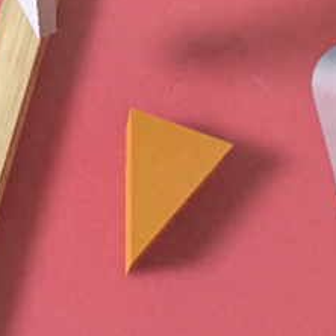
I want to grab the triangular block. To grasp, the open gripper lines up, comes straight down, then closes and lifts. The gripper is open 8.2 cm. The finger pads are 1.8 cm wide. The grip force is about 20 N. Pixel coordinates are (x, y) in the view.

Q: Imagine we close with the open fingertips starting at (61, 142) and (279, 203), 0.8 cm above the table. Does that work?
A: Yes.
